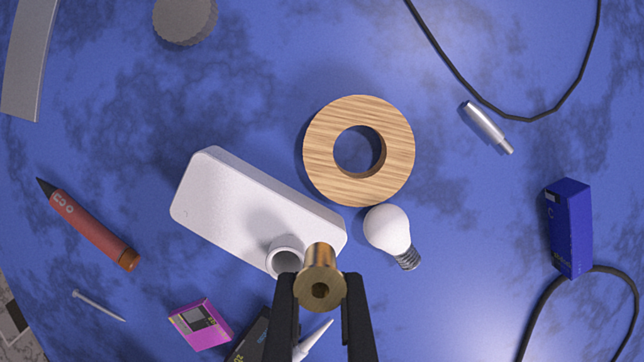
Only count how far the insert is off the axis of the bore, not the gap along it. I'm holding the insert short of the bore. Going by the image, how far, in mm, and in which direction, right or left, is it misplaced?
12.8 mm, right
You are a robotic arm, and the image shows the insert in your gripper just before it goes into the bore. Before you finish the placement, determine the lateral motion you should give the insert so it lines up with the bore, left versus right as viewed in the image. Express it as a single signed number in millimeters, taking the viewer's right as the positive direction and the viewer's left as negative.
-12.8 mm
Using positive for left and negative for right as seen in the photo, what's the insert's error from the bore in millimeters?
-12.8 mm
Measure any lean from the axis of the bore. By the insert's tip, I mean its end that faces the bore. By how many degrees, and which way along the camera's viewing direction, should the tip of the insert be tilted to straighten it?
5° toward the camera
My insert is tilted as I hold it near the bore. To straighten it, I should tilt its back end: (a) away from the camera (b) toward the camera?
a
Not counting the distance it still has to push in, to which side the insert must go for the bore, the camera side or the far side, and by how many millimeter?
To the far side, 17.4 mm.
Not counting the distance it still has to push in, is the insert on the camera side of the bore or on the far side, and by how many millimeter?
On the camera side, 17.4 mm.
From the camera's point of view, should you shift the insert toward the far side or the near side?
The far side
